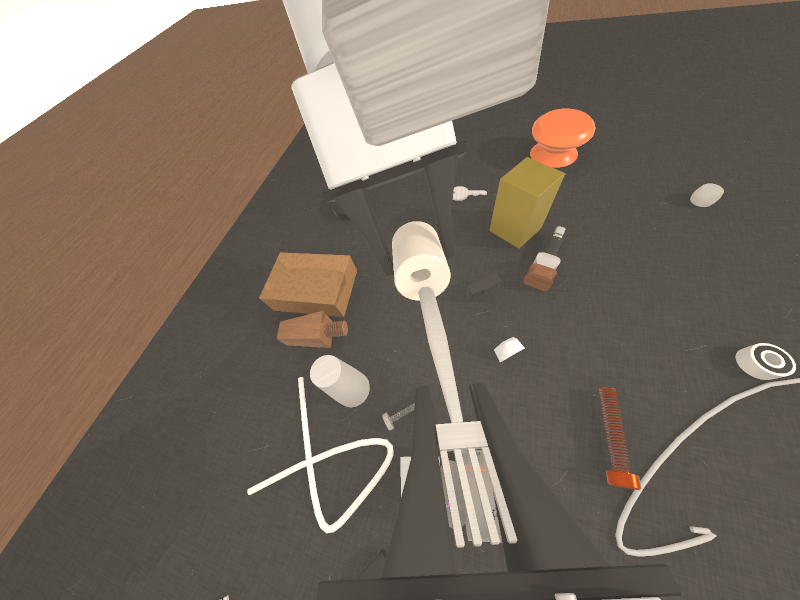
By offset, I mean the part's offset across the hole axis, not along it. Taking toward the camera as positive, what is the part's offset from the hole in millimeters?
-10.4 mm
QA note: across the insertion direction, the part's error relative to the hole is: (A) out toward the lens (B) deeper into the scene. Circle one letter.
B
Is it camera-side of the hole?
No.
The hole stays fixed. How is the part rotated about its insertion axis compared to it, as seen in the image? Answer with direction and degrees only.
clockwise 17 degrees
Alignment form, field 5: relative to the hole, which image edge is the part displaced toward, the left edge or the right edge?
Right edge
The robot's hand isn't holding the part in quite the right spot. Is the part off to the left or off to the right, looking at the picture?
It's off to the right.
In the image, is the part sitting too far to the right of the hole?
Yes
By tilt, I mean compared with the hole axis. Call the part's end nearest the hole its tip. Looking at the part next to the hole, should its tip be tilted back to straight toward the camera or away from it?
Its tip should be tilted back toward the camera.
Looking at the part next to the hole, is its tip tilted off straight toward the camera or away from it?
Its tip is tilted off away from the camera.
